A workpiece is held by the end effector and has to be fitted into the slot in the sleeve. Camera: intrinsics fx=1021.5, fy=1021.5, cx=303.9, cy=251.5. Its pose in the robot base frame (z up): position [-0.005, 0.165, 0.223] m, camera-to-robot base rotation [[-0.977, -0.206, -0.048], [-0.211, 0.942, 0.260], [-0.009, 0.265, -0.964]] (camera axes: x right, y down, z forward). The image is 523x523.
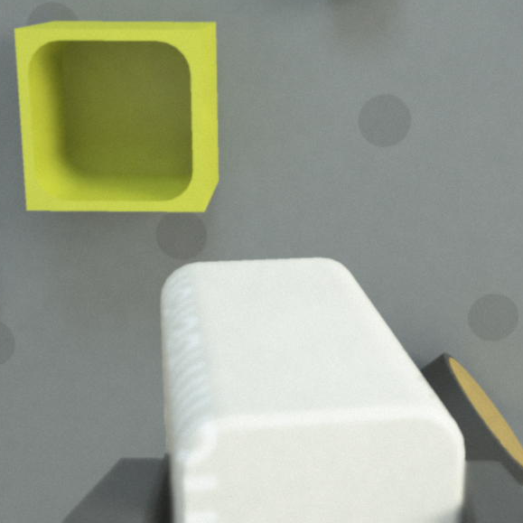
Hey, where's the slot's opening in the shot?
[111, 122]
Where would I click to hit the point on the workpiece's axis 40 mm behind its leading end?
[299, 475]
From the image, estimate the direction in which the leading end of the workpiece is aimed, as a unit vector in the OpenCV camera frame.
[-0.16, -0.27, 0.95]
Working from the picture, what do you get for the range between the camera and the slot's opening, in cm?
19.8 cm
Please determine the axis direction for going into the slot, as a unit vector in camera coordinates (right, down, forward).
[0.01, -0.26, 0.96]
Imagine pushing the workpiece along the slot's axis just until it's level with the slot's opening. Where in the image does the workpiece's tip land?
[271, 265]
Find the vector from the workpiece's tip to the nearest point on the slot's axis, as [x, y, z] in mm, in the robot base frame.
[35.3, -21.1, 0.0]
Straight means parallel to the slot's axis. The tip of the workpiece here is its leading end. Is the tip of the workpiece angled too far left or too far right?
Too far left
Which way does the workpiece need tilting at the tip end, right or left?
Right
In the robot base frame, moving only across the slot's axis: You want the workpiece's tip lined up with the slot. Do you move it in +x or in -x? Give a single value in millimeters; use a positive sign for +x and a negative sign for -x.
35.3
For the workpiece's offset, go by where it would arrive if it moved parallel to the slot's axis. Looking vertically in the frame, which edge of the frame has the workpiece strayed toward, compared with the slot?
The bottom edge
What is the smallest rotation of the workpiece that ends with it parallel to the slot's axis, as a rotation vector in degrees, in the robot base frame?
[-2, 9, 0]
